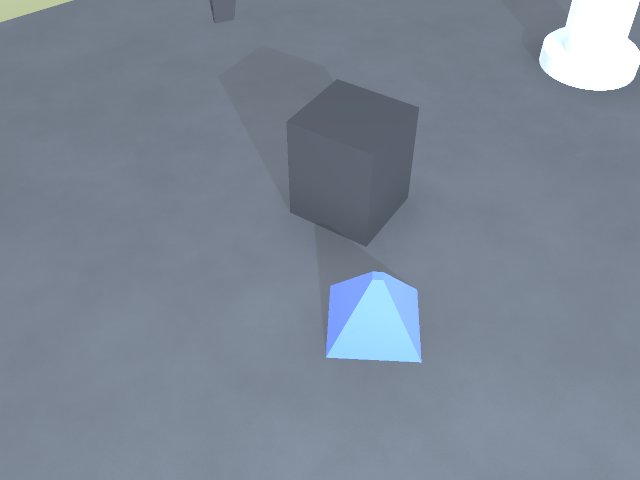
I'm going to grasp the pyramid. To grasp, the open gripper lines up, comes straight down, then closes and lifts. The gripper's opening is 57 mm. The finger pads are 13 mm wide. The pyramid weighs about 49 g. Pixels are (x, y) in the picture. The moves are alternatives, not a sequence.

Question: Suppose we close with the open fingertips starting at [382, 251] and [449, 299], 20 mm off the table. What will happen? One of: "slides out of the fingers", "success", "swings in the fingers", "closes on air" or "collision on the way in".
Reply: closes on air

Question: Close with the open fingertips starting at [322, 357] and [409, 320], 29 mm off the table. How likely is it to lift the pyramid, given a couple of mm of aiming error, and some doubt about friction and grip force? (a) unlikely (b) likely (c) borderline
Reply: a
